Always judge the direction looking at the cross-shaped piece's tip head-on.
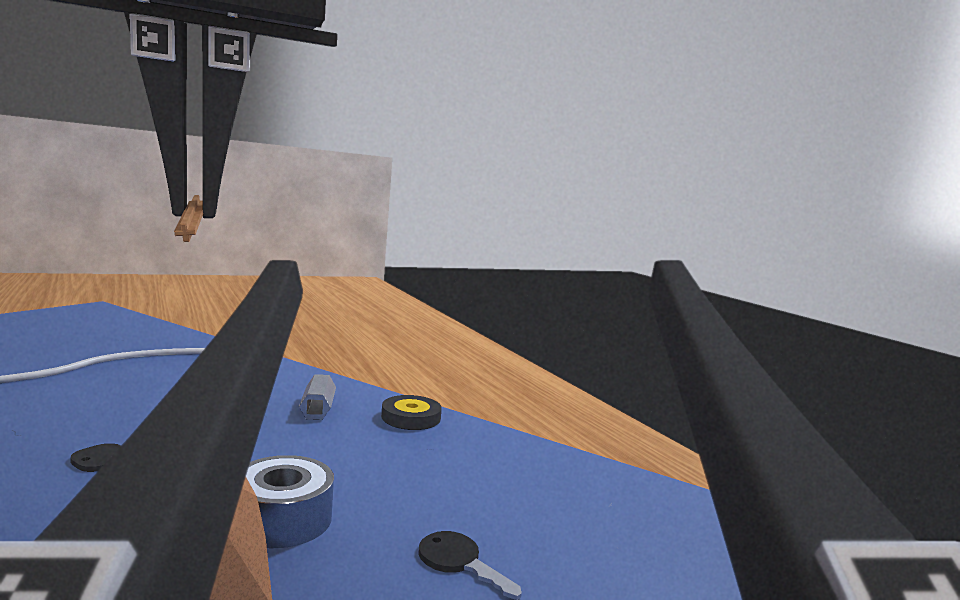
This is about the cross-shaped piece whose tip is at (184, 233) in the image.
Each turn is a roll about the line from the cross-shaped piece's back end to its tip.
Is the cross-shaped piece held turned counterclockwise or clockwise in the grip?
Counterclockwise
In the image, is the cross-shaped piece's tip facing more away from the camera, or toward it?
Toward
